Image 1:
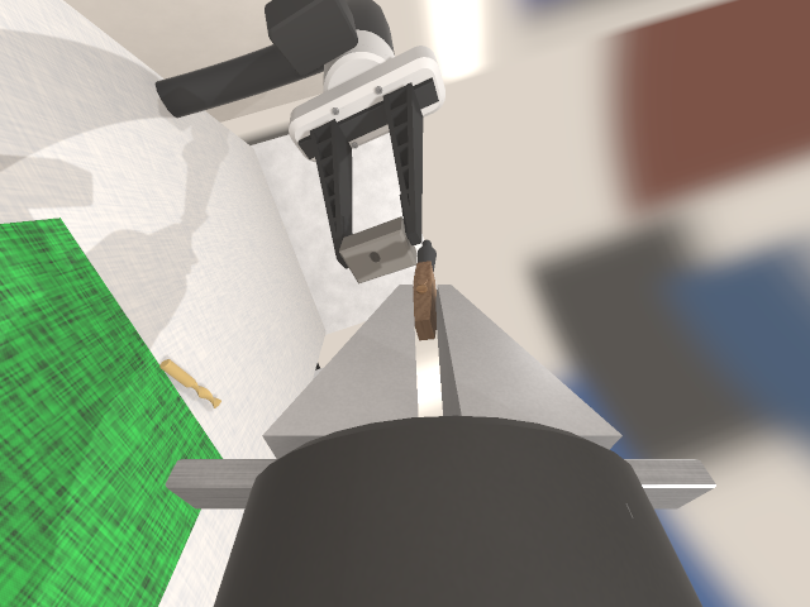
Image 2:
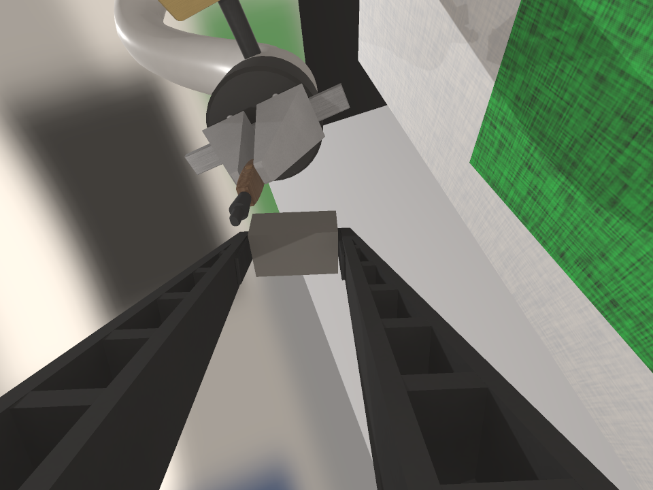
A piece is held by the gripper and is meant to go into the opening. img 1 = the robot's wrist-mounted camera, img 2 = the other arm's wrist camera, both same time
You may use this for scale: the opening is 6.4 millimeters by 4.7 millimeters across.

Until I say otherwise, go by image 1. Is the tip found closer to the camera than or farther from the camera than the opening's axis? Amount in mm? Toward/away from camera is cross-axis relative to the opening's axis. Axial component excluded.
12 mm closer
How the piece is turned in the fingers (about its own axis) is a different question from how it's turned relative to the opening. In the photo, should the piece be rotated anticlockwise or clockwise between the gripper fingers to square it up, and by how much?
It should be rotated 13° clockwise between the fingers.
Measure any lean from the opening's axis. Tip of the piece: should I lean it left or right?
Left.
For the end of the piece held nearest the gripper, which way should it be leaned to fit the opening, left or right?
right
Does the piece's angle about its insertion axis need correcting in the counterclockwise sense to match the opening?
Yes.
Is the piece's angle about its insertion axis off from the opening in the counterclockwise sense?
No.
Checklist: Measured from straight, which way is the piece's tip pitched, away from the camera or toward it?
The tip is pitched 4° toward the camera.
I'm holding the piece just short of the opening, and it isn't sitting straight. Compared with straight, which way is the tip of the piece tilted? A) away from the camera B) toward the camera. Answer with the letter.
B
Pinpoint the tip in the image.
(427, 244)
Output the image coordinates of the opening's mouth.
(374, 257)
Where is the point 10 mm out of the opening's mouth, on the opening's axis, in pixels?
(373, 268)
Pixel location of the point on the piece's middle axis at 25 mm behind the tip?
(426, 276)
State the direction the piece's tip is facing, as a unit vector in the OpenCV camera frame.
[0.07, -0.69, 0.72]
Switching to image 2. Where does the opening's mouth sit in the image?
(298, 227)
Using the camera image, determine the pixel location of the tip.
(234, 221)
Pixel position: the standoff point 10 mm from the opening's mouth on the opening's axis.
(298, 214)
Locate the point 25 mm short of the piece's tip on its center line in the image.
(246, 193)
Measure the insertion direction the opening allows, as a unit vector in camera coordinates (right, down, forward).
[0.03, 0.63, -0.77]
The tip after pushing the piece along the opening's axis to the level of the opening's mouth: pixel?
(232, 229)
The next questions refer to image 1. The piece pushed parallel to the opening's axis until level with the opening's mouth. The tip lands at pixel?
(426, 238)
